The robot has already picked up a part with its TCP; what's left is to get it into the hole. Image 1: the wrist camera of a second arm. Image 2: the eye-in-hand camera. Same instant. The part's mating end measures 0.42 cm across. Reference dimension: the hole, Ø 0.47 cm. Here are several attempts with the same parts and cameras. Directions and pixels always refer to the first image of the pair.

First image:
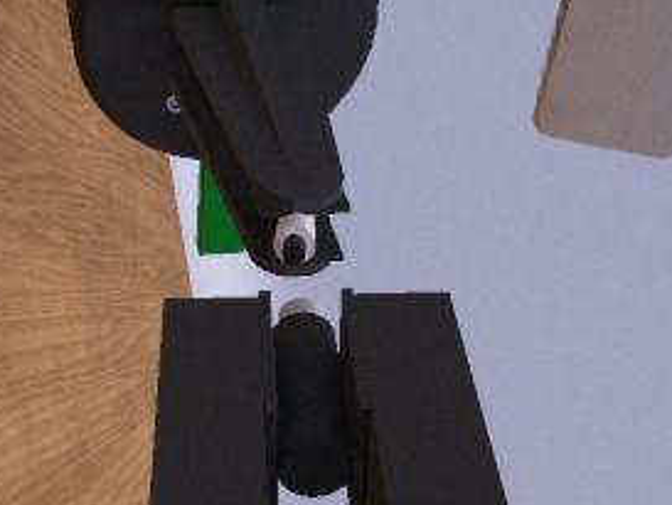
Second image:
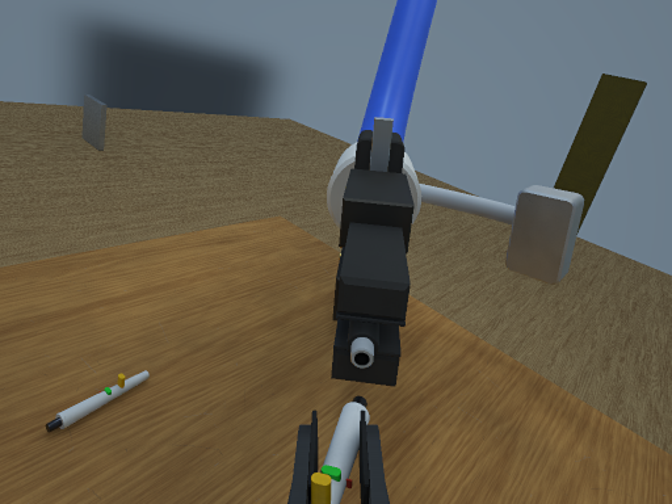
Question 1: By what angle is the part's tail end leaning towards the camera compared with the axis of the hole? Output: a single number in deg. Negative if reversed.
-12
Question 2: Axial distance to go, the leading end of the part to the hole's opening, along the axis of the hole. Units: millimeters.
17.6 mm

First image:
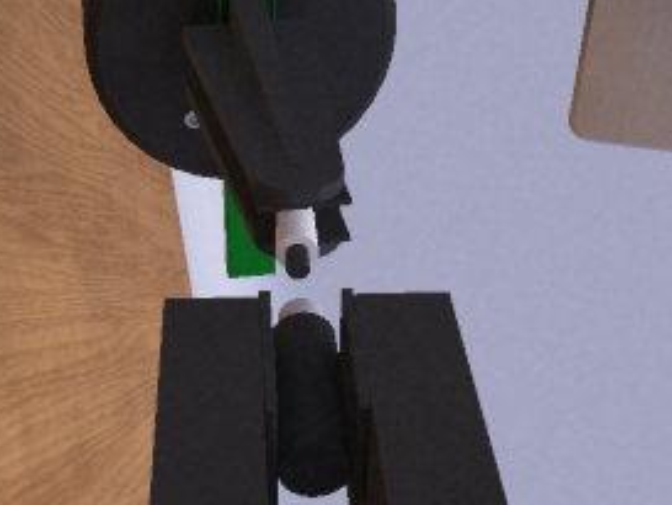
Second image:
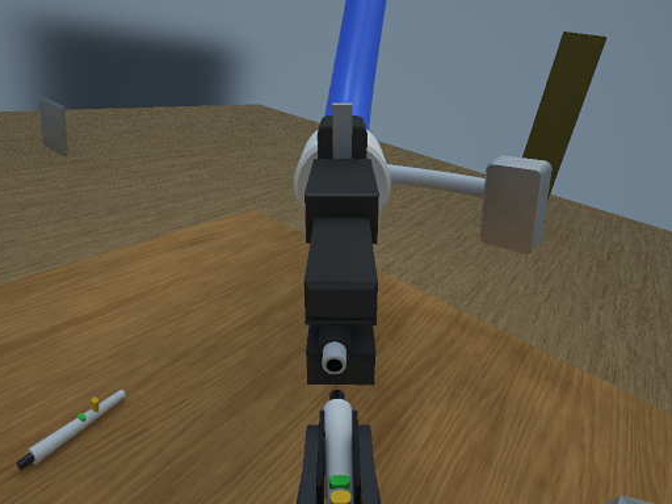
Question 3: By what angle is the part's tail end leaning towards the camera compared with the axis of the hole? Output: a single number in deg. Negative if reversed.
2
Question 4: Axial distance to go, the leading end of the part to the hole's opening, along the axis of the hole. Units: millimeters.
11.5 mm
